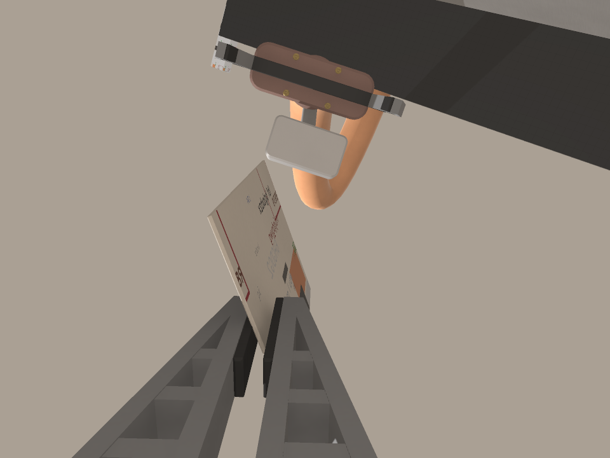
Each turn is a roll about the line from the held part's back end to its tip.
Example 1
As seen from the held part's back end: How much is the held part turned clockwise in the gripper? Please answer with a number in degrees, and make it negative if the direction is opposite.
-20
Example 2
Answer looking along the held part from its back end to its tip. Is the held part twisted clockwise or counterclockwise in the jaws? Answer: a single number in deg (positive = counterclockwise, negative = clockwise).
20
